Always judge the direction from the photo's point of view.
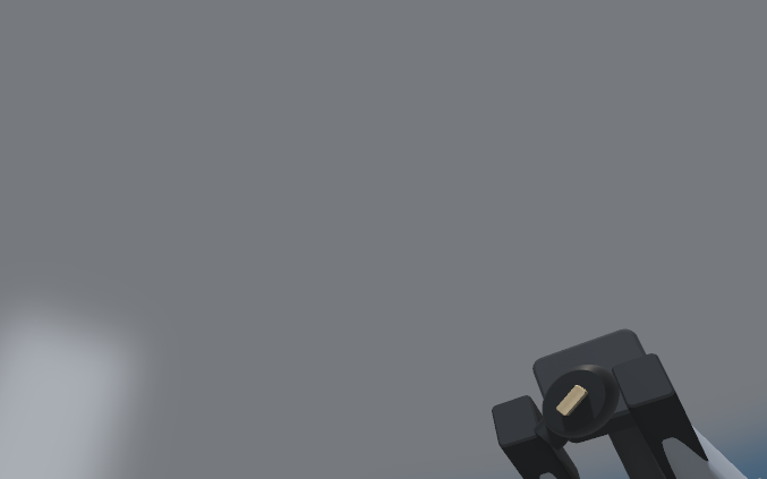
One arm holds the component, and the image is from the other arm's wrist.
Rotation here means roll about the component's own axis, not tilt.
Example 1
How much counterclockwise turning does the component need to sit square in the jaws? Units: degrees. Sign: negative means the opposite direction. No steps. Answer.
-30
